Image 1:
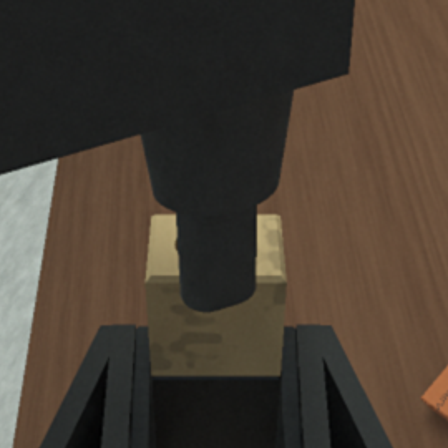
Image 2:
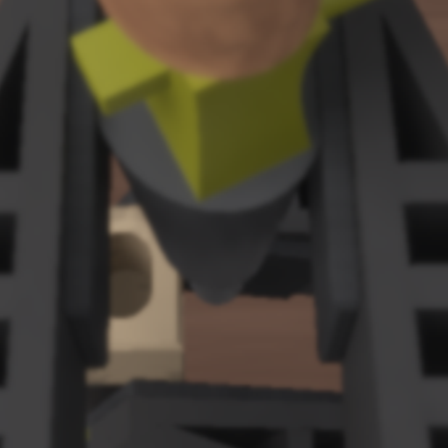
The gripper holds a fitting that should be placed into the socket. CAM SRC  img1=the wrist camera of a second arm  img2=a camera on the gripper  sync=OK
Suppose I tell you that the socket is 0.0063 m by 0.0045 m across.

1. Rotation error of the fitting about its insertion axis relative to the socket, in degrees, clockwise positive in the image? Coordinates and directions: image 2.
-26
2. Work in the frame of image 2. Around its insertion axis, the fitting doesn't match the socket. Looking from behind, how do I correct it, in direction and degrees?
Clockwise by 26°
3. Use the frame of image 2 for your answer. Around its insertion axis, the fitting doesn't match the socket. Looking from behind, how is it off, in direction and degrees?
Counter-clockwise by 26°
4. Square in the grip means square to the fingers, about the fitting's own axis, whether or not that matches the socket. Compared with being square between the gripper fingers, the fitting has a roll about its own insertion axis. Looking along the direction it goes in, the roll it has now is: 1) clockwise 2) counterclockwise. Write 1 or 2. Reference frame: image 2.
2
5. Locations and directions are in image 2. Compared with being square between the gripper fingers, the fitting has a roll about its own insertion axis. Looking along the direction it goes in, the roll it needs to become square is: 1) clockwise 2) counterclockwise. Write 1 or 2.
1
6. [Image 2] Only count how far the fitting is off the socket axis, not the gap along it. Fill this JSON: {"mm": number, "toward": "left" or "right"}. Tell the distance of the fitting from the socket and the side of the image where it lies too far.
{"mm": 6, "toward": "right"}
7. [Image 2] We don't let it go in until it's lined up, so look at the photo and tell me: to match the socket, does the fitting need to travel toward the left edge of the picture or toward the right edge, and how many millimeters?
Toward the left edge, 6 mm
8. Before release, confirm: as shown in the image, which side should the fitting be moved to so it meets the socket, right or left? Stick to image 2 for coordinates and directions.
Left
